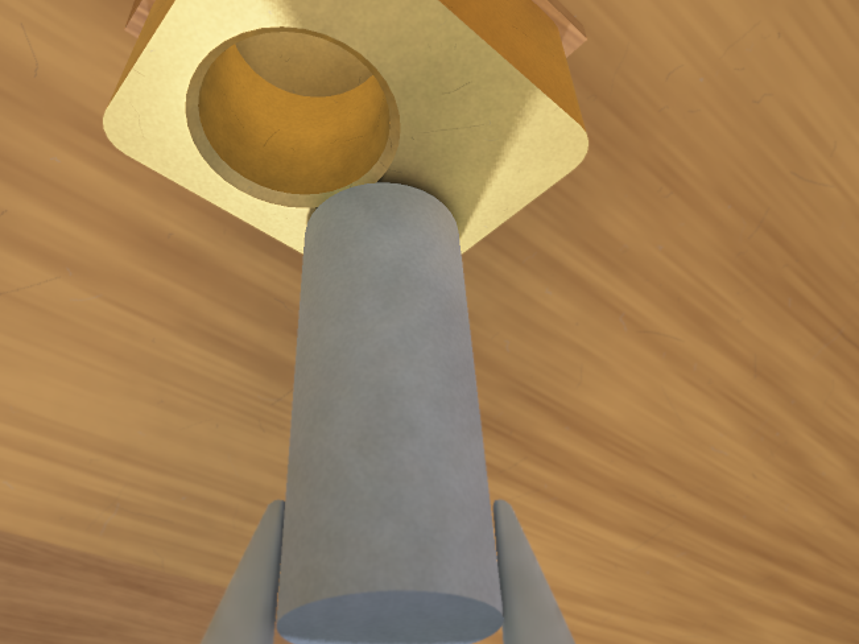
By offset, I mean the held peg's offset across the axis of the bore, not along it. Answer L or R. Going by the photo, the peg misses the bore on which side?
R
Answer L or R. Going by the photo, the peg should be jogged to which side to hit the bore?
L
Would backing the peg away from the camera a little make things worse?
Yes
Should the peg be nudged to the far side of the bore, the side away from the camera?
No
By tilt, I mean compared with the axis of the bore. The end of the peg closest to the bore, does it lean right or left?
It leans left.
